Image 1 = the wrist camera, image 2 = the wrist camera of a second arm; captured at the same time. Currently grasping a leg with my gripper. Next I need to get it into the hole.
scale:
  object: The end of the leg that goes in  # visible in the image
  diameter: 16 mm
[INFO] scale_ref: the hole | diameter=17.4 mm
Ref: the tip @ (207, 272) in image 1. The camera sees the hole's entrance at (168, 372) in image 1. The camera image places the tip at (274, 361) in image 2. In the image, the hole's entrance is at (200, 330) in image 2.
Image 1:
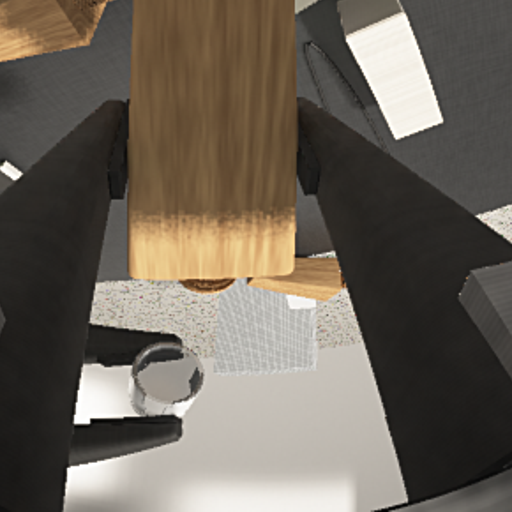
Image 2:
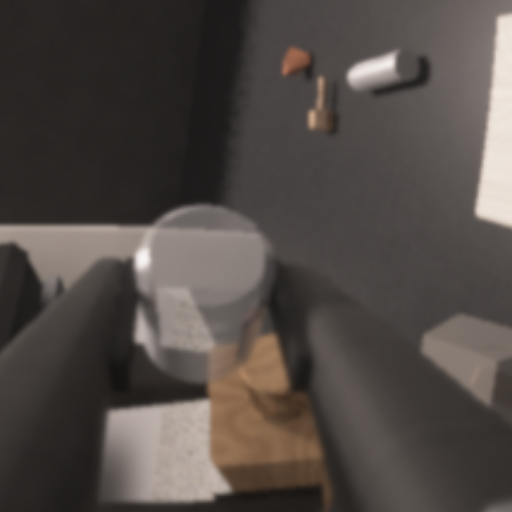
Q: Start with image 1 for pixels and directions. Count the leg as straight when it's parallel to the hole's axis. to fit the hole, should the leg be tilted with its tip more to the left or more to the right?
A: left

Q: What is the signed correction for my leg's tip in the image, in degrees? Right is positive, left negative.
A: -13°

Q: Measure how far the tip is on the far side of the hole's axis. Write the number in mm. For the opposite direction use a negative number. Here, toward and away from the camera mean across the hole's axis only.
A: 18.6

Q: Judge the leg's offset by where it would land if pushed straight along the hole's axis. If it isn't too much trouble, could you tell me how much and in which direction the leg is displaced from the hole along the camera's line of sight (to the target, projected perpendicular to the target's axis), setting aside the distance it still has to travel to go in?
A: 18.6 mm away from the camera

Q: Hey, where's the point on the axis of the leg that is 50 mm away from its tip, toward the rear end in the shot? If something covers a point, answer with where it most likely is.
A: (210, 87)

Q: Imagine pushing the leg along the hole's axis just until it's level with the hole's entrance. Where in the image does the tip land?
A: (189, 319)

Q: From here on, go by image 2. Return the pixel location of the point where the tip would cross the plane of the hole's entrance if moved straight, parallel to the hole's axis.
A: (296, 301)

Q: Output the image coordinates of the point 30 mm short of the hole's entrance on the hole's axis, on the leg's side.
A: (194, 391)

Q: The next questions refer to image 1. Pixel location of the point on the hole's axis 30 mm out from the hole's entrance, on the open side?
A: (185, 329)

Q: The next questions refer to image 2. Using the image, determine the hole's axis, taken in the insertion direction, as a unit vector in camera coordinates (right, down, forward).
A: [0.02, -0.56, -0.83]

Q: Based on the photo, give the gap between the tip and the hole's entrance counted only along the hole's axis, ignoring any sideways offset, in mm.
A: 27.2 mm

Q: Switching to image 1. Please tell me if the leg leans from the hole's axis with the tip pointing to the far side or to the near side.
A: Near side

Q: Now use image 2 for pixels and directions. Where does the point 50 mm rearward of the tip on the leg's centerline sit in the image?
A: (284, 453)

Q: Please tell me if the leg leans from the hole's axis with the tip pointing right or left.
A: Left

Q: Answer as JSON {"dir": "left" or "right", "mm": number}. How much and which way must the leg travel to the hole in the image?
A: {"dir": "left", "mm": 15.6}

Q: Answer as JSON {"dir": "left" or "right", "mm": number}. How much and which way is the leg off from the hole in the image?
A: {"dir": "right", "mm": 15.6}
